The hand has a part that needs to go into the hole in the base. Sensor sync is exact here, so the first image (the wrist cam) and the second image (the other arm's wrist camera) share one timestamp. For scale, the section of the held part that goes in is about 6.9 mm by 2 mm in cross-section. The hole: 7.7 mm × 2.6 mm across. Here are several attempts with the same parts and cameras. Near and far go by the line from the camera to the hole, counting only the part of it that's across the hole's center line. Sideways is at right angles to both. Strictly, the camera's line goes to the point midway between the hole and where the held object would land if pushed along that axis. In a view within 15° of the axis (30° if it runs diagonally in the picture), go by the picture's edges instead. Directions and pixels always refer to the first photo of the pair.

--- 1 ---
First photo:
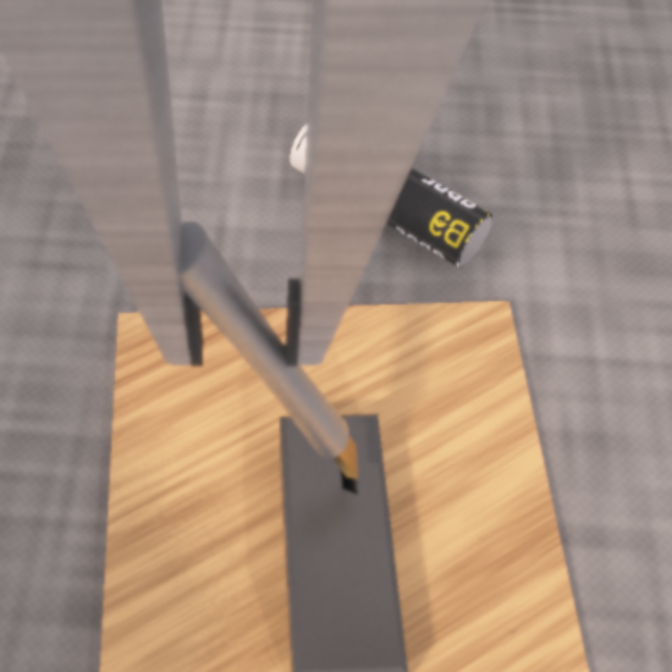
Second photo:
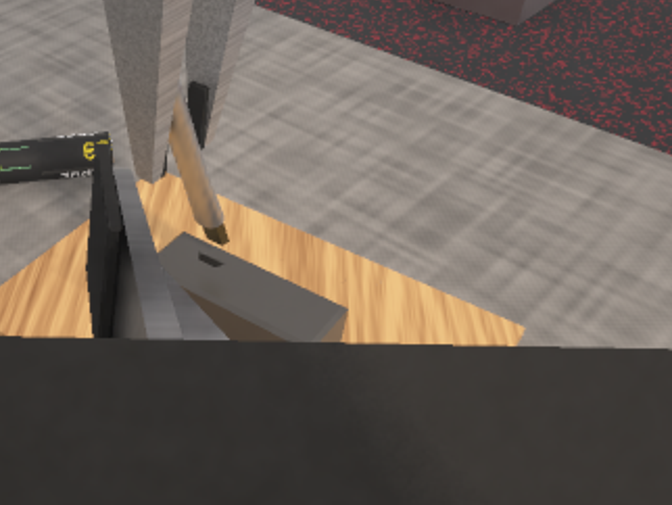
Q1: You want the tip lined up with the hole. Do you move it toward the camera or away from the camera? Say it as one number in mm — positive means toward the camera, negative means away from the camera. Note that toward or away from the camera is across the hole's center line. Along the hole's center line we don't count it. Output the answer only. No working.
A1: -1.7
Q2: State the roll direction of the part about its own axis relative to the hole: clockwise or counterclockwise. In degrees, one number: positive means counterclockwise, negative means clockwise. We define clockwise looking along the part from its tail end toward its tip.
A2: -2
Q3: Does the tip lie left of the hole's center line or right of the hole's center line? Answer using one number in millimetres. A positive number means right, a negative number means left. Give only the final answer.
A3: +0.3
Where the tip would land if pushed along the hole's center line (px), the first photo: (348, 483)

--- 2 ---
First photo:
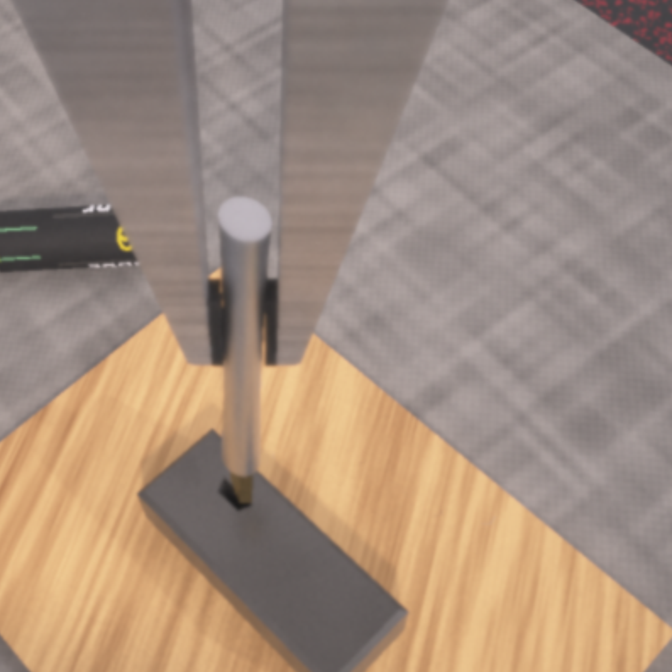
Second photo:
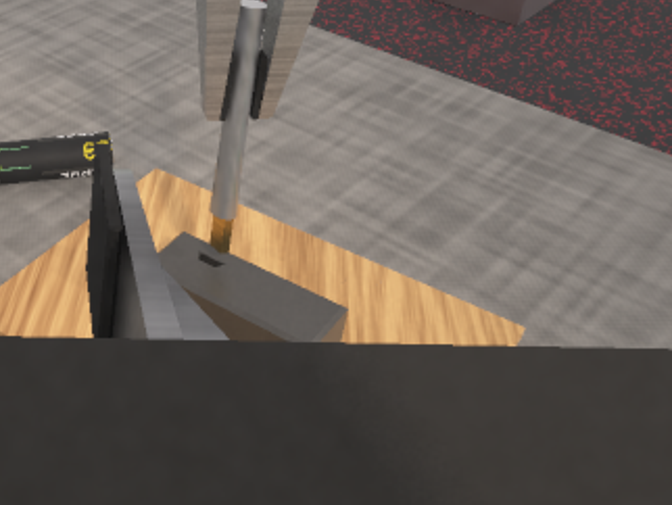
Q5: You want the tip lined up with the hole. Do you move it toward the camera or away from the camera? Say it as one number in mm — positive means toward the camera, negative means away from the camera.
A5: -1.3
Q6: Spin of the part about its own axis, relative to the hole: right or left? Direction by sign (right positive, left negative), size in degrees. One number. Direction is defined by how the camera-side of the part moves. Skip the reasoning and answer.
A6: -24
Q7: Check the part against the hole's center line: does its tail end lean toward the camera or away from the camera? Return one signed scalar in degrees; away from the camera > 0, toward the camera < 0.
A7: +7
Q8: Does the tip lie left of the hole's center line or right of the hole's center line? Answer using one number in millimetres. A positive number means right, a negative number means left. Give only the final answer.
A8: +1.6
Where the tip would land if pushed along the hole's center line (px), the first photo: (242, 500)

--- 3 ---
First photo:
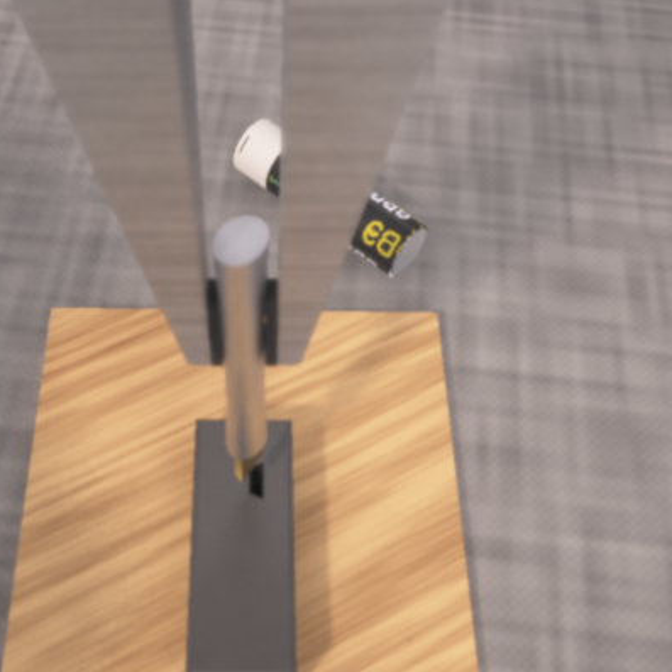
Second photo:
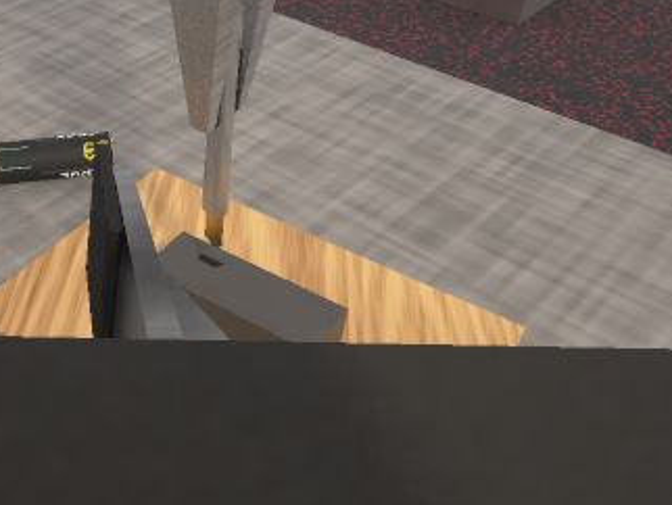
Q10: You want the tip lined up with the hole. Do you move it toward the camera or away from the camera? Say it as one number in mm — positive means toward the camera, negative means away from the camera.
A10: -1.5
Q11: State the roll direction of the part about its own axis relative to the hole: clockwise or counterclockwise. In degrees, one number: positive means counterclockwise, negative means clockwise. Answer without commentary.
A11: -31
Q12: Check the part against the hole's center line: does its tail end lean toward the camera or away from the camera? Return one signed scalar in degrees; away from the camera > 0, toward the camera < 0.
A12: 0
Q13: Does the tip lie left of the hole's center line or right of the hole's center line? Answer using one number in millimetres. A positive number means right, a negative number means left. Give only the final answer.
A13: -1.8
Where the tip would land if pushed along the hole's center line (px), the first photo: (247, 486)

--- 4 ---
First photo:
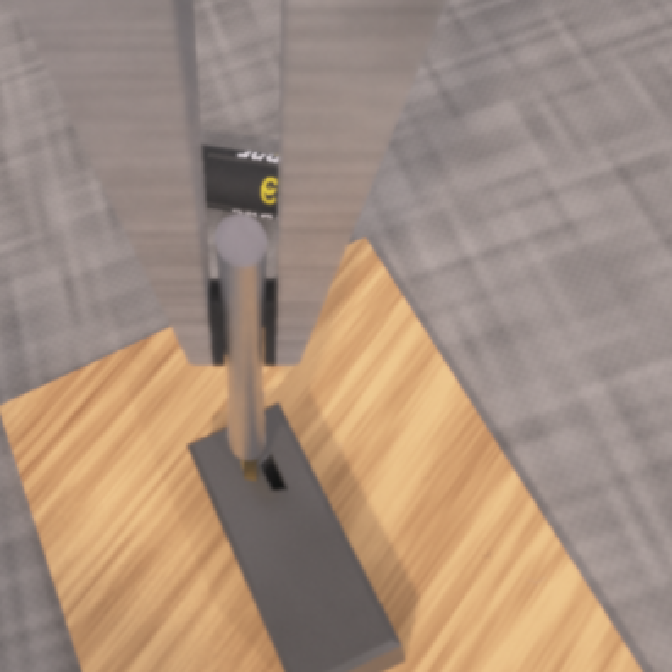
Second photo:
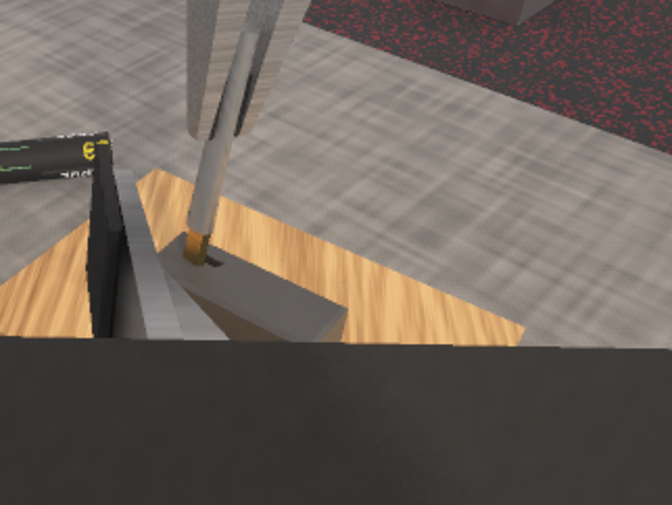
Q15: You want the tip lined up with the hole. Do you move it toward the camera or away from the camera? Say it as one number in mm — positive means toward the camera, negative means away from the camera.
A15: +3.2
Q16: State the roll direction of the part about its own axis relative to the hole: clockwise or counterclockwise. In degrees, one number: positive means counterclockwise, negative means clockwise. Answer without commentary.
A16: -12
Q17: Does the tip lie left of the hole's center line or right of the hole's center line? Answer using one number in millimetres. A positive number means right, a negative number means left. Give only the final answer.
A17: -3.5
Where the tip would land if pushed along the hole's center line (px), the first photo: (247, 467)

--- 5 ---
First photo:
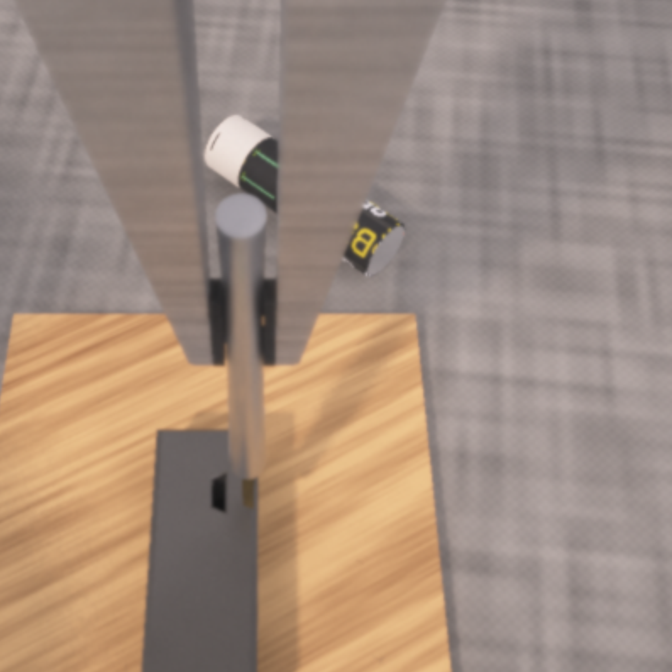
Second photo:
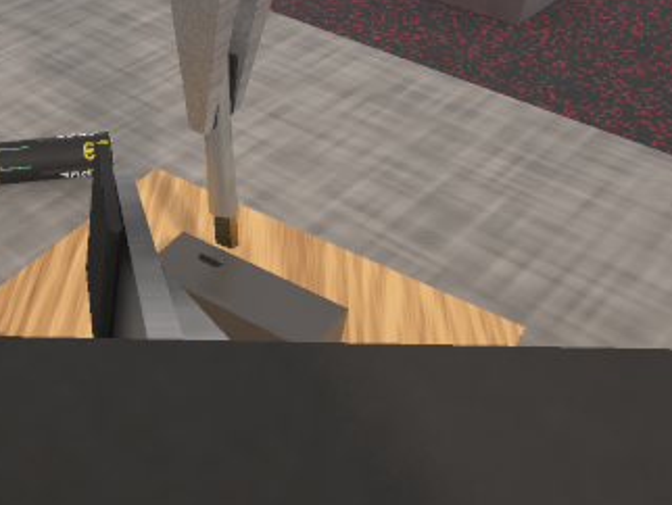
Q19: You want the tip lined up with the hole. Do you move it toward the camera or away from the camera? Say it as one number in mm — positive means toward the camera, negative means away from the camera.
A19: -1.8
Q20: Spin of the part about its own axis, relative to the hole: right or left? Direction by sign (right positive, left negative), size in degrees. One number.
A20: 0
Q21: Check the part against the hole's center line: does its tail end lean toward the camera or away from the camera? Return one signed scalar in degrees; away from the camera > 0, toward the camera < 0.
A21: +9
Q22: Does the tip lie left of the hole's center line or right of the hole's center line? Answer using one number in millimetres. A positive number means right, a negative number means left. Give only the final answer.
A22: +5.3
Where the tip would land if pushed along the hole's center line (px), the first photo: (248, 499)

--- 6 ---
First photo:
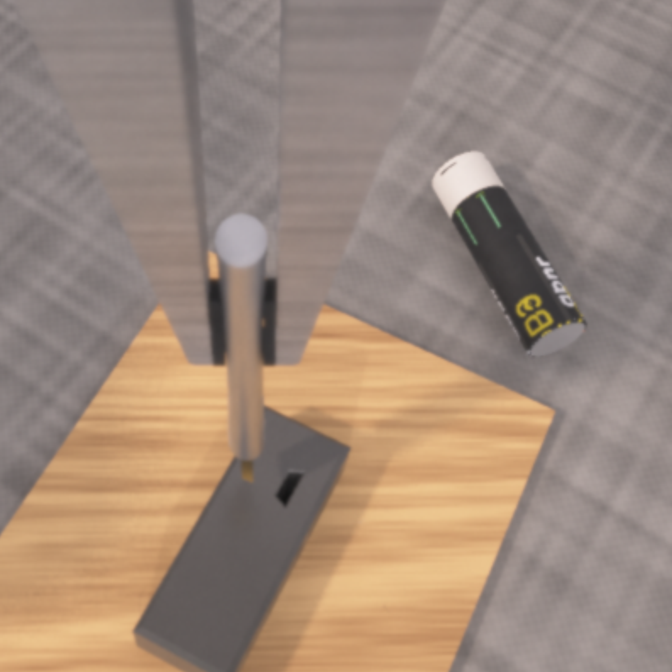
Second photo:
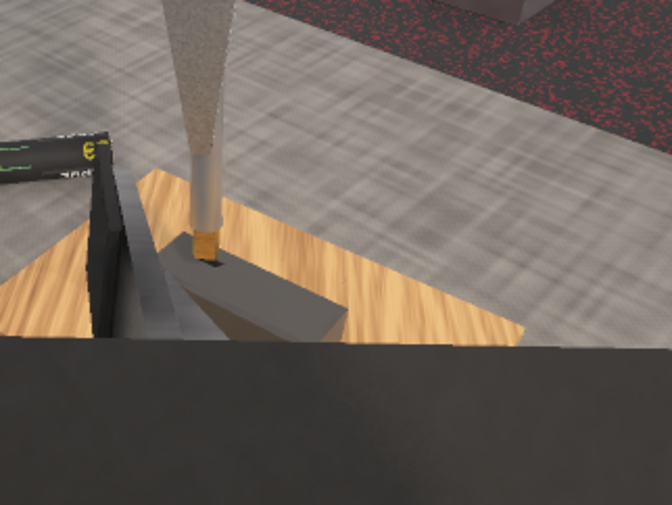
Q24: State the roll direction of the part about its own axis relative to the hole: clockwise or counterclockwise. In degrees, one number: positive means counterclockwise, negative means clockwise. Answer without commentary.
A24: +27
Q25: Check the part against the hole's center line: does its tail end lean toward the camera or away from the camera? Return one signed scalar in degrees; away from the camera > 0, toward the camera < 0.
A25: +2
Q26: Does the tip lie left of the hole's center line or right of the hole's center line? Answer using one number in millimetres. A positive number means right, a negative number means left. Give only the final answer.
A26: -8.1
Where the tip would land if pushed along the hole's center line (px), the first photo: (246, 482)
